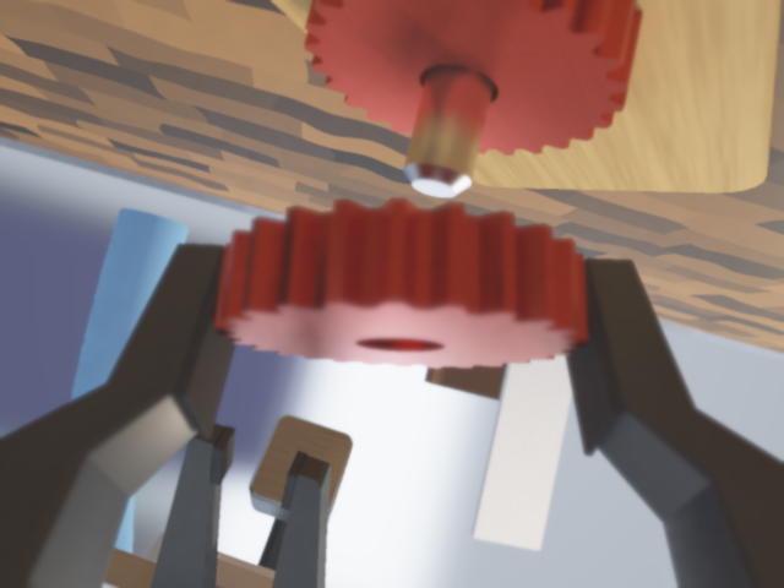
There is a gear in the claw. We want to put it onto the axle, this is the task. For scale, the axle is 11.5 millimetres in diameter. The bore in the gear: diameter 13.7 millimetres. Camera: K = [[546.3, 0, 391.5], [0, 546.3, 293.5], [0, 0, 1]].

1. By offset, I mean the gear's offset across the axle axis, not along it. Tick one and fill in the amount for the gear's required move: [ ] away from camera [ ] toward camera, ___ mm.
Away from camera, 3.4 mm
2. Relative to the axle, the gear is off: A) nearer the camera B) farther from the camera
A
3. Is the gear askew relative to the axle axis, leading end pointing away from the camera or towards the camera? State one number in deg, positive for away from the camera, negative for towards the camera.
8
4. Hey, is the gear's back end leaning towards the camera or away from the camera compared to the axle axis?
towards
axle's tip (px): [434, 189]
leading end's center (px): [402, 269]
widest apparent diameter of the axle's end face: 45 px
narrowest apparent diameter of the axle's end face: 14 px
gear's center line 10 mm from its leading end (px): [400, 332]
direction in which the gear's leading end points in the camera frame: [0.04, -0.97, 0.25]
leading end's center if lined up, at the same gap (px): [413, 275]
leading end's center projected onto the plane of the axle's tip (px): [424, 179]
